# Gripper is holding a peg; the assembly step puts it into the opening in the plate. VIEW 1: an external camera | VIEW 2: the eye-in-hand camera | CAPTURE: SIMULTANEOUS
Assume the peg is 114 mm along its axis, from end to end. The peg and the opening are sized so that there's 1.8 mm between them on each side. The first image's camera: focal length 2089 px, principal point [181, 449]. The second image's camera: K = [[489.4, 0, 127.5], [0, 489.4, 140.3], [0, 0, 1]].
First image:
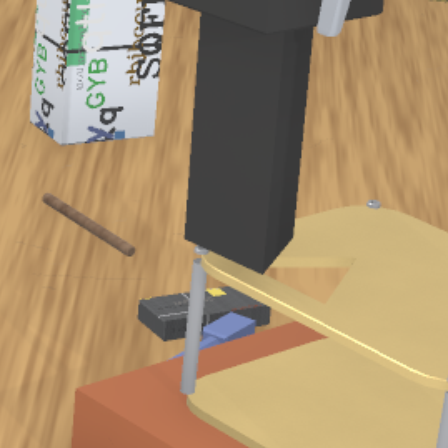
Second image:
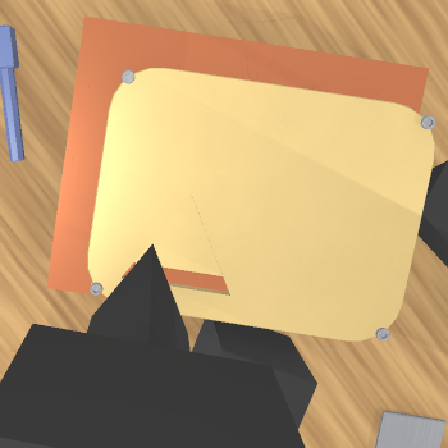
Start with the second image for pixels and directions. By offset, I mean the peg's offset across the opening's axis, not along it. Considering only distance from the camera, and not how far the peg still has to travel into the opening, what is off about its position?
It is too far from the camera

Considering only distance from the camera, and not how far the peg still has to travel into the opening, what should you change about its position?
Move it closer to the camera

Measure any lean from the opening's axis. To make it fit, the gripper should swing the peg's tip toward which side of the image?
Left

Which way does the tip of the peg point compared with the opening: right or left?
Right

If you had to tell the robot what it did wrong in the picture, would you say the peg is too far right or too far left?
I'd say it's too far left.

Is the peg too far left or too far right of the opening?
left

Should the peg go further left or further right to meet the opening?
right
